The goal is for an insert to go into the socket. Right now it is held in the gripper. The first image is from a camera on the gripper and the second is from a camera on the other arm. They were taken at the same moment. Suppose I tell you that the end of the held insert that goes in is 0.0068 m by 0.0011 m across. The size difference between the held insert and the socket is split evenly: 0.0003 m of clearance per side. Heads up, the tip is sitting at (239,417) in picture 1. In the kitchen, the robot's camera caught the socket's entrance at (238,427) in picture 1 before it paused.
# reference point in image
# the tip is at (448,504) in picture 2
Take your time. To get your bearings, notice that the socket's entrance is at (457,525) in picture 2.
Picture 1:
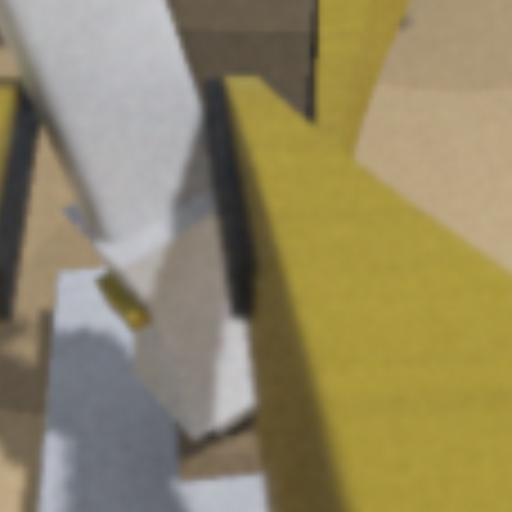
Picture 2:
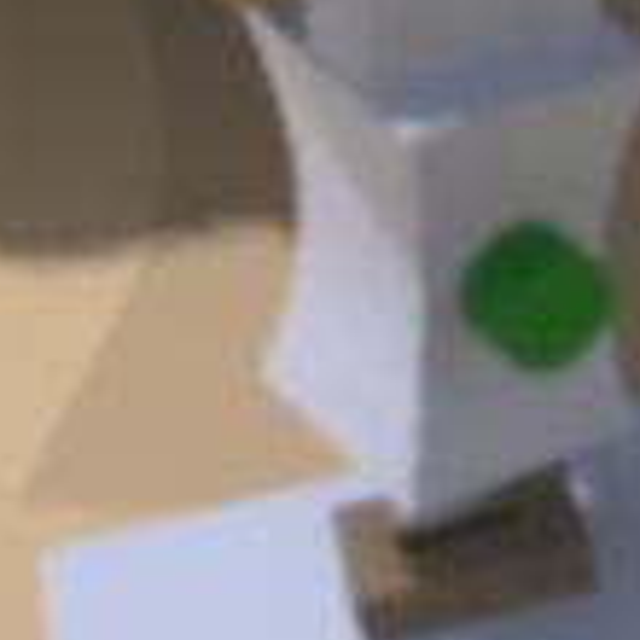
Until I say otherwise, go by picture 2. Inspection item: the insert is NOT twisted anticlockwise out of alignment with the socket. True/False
False
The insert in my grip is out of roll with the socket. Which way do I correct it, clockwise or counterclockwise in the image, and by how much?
Clockwise, by 25°.
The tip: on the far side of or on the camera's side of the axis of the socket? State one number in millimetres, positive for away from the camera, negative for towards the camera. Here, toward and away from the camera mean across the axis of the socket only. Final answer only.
0
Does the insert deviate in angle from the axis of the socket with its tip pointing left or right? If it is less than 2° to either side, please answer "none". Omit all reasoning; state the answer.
Left
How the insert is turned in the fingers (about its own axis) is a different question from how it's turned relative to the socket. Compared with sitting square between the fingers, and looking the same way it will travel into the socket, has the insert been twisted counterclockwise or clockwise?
counterclockwise
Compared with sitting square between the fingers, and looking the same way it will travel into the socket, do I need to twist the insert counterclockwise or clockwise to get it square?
clockwise
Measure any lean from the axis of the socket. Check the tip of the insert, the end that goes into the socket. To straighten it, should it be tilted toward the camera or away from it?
Away from it
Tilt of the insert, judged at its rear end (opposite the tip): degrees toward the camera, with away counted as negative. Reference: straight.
-2°
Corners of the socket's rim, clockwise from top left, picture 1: (205,425), (271,418), (272,429), (206,436)
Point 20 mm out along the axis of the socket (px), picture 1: (226,279)
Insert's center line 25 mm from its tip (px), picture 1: (170,239)
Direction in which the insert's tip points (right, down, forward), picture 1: [0.32, 0.85, 0.42]
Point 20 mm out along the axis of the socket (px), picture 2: (379,248)
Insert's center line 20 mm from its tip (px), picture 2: (451,202)
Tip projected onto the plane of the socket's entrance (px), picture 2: (454,524)
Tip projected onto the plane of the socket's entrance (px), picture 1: (240,428)
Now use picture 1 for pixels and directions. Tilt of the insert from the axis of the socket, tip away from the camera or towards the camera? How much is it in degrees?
2° away
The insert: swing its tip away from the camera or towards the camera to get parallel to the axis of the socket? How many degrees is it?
2° towards
